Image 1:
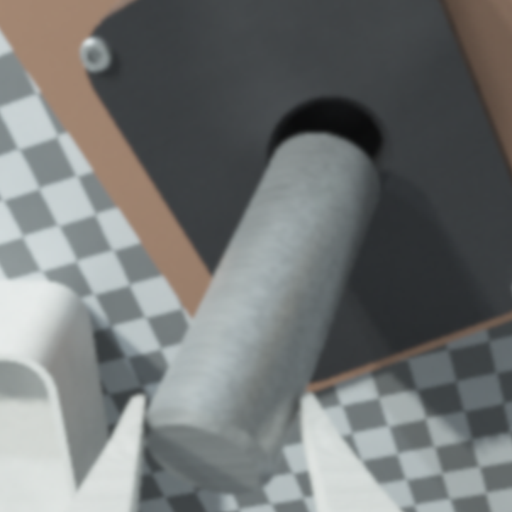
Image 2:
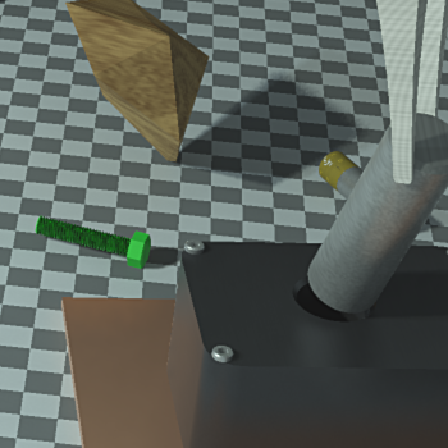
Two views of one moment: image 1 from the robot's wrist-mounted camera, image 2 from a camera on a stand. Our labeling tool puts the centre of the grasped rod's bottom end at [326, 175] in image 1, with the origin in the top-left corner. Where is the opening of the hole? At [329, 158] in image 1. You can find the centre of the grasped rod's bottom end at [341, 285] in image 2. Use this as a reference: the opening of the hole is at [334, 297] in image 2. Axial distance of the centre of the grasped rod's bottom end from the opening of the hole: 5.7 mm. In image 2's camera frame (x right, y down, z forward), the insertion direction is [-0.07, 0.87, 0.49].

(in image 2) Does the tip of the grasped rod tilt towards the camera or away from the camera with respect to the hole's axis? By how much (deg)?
away, 17°
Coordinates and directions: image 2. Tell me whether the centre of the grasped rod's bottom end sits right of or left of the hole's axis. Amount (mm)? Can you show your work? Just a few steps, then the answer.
Tip at [341, 285], hole at [334, 297]
Gap along the axis ≈ 5.7 mm
Pushed straight in, it lands at [338, 299]
Its miss has a component of 4.8 px right
Scale that way ≈ 2.92 px/mm
Offset = 4.8 / 2.92 = 1.6 mm
=> right, 1.6 mm
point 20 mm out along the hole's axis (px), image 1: [326, 195]
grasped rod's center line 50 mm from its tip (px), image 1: [256, 338]
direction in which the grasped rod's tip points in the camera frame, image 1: [0.34, -0.77, 0.54]
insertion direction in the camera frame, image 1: [0.13, -0.60, 0.79]
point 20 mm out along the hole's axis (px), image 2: [343, 249]
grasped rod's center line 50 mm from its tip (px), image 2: [394, 197]
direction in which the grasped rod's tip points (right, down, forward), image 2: [-0.23, 0.64, 0.74]
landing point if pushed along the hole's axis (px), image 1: [327, 165]
